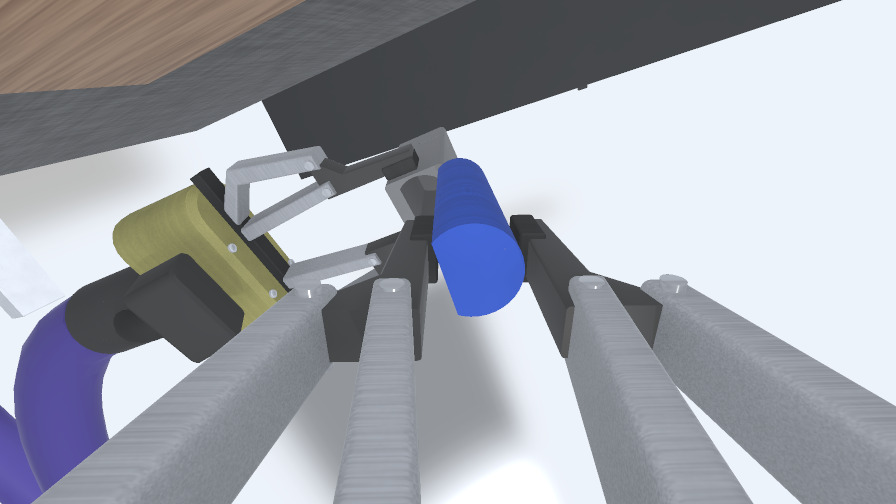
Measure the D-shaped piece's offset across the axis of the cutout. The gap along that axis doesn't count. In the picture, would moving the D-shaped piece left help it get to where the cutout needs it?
Yes

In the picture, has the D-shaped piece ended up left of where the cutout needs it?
No

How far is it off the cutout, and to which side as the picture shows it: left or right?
16.0 mm to the right

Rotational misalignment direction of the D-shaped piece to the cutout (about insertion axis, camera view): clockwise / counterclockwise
clockwise

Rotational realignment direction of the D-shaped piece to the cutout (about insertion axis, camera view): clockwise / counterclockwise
counterclockwise

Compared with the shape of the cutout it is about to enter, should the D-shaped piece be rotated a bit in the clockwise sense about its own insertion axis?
No

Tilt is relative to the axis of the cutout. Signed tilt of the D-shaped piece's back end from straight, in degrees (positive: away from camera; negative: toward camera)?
-11°

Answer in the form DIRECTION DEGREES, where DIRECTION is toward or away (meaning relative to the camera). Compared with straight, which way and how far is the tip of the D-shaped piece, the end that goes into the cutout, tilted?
away 11

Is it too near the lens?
Yes

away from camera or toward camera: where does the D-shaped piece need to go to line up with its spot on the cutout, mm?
away from camera, 13.6 mm

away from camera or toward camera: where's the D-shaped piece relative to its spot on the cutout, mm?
toward camera, 13.6 mm
